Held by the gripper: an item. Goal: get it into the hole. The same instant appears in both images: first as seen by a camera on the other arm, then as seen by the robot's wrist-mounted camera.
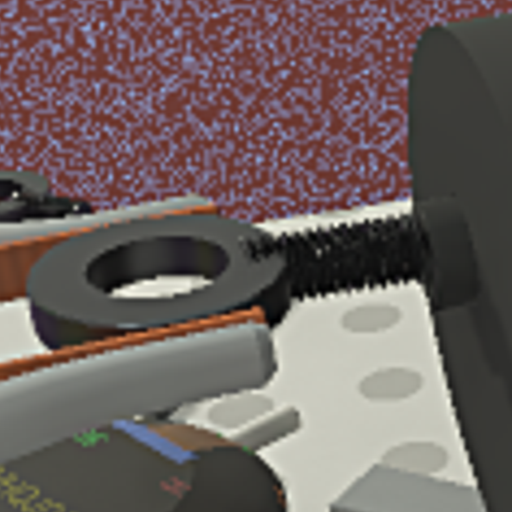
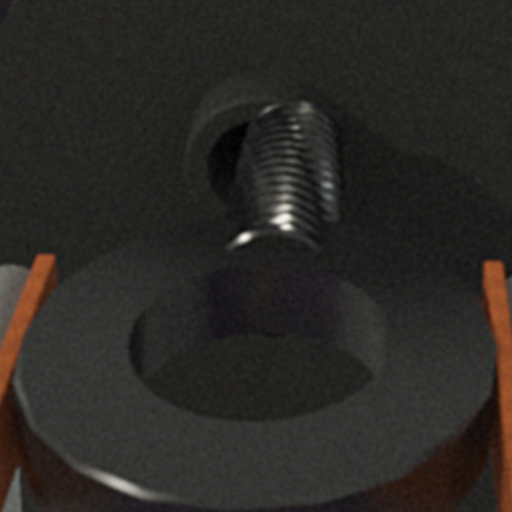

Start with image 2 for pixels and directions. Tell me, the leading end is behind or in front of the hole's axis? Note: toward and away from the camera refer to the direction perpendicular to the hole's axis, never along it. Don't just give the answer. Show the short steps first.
Image 2: leading end at [295, 146], hole at [262, 168]
Image 1: leading end at [416, 247], hole at [423, 257]
Let g be the gap along the axis, d the offset away from image 2's camera, and s the offset to the right in image 2
s ≈ 2.9 mm
In image 2 it looks -2.4 mm out along the axis: 0.52 g + 0.86 d - 0.02 s = -2.4
In image 1 it looks 0.6 mm out along the axis: 0.98 g + 0.1 d - 0.15 s = 0.6
Solving: g = 1.4 mm, d = -3.6 mm
Answer: In front

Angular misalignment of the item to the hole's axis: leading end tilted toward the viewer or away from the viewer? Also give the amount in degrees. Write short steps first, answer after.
If it were straight, the item would be seen about 30° from end-on
It's seen about 28° from end-on
Its tail end leans 30 - 28 = 2° toward the viewer, so its leading end points away from the viewer
Answer: Away, 2°

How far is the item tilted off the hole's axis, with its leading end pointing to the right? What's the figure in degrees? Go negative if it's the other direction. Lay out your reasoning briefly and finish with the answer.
Leading end at [295, 146]
30 mm back along its center line: [265, 339]
If it were straight, that would be at [272, 355]
The difference has a component of 8.7 px to the left
At about 13.67 px/mm, that's 8.7 / 13.67 = 0.6 mm
Its tail end leans asin(0.6 / 30) = 1° that way, so its leading end points to the right
Answer: 1
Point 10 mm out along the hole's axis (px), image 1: [352, 272]
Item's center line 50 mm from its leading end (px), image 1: [33, 306]
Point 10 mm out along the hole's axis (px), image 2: [252, 228]
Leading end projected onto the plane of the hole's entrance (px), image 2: [296, 138]
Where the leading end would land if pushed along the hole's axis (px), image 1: [426, 245]

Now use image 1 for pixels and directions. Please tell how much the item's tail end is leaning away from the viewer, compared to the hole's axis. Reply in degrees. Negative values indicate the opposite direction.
0

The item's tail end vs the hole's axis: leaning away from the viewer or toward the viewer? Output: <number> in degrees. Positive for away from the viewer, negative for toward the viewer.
0

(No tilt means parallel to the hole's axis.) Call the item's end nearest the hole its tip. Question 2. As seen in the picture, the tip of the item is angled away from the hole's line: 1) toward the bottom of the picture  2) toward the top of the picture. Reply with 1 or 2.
1
